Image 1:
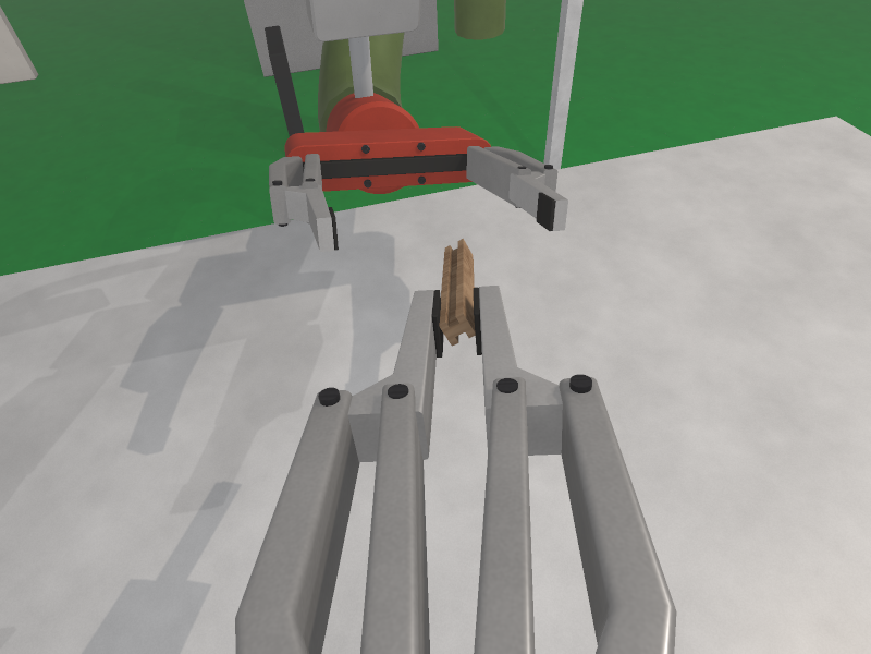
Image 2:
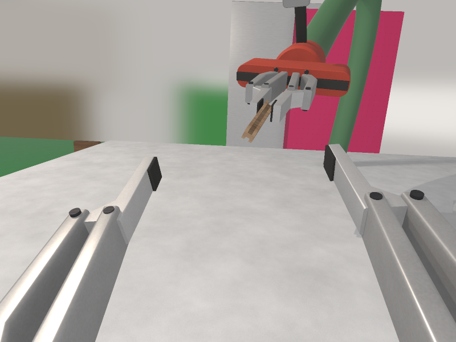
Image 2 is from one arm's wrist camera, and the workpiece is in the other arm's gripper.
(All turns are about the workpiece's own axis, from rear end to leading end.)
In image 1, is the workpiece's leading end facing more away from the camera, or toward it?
away

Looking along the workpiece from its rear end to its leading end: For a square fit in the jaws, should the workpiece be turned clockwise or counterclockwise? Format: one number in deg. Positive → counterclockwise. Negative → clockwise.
-24.2

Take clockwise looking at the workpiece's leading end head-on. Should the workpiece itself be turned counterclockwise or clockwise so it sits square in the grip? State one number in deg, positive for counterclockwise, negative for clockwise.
24.2

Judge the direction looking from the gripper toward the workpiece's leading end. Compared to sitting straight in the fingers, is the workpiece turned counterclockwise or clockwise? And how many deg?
24.2° counterclockwise

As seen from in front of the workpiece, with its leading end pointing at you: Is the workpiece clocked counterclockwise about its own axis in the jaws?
no
